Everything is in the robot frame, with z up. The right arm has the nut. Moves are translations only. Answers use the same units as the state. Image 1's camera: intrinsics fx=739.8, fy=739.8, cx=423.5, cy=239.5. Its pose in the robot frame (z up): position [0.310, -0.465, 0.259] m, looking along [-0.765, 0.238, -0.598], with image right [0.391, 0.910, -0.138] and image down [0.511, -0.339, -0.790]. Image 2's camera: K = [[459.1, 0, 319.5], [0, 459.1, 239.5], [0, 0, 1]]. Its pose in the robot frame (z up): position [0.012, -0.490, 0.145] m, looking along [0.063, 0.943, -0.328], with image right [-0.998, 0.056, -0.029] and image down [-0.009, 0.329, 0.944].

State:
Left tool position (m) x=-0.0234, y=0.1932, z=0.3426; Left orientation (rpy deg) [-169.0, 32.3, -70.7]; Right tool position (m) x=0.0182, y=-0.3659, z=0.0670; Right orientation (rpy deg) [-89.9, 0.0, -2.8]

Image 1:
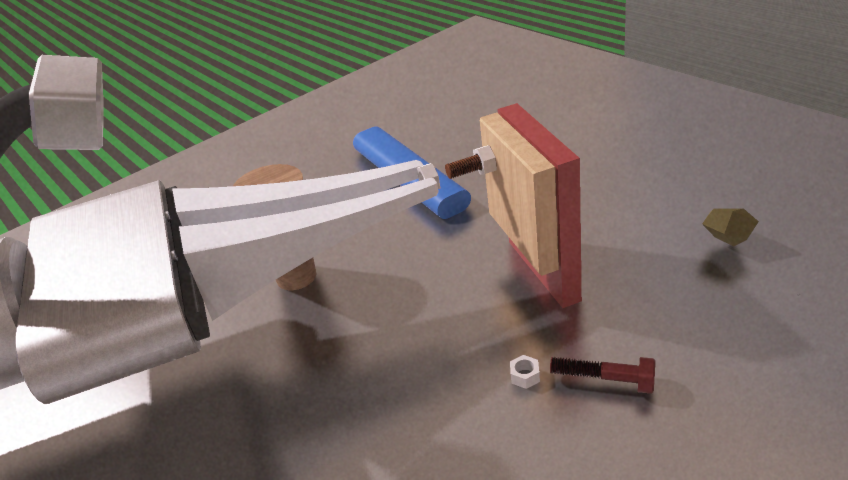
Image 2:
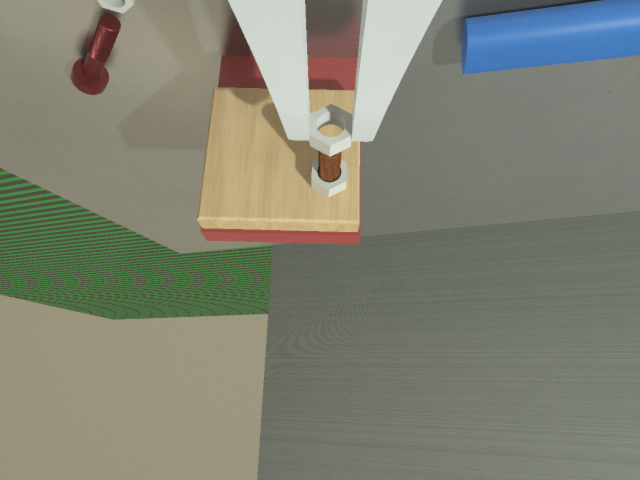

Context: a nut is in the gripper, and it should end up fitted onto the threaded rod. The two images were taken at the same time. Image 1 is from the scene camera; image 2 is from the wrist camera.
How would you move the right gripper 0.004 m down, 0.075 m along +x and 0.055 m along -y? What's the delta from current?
x=0.0750, y=-0.0550, z=-0.0040

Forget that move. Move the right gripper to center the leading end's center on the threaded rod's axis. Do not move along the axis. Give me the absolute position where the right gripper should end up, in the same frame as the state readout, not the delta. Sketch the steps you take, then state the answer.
Now at x=0.0182, y=-0.3659, z=0.0670
Move by x=0.0000, y=0.0000, z=0.0001
x: 0.0182 + 0.0000 = 0.0182
y: -0.3659 + 0.0000 = -0.3659
z: 0.0670 + 0.0001 = 0.0671
Final answer: x=0.0182, y=-0.3659, z=0.0671
